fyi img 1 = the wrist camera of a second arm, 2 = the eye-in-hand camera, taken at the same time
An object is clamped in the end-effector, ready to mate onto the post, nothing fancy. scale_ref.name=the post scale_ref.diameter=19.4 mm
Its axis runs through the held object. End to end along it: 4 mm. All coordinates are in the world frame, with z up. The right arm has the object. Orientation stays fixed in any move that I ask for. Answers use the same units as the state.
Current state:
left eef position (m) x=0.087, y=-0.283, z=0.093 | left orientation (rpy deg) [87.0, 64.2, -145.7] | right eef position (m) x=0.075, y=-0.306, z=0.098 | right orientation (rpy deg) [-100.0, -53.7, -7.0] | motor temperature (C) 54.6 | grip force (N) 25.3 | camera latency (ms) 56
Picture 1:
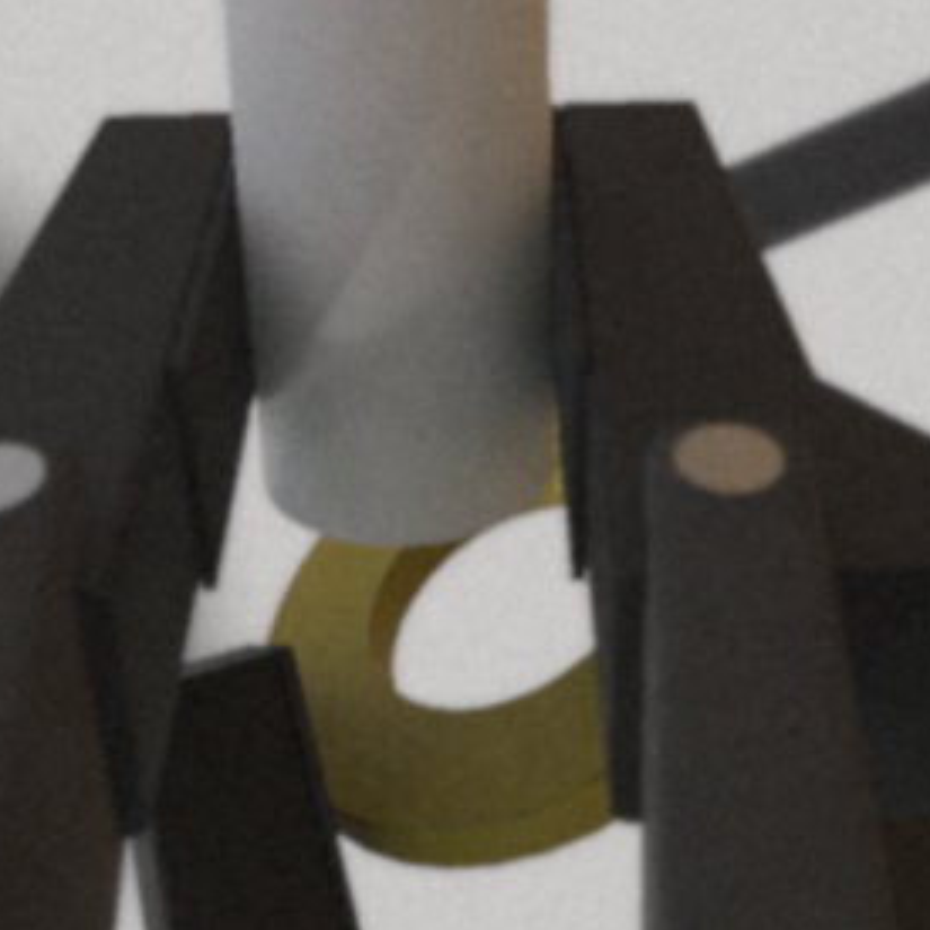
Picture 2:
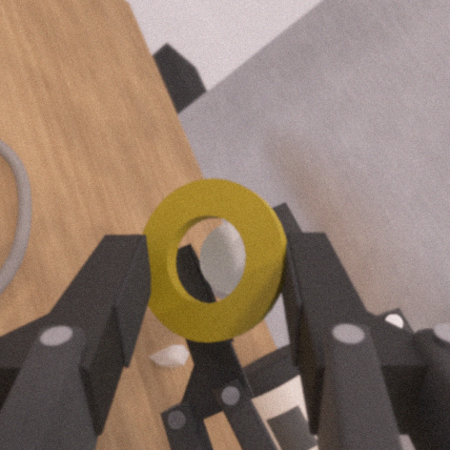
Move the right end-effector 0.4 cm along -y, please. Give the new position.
x=0.075, y=-0.310, z=0.098
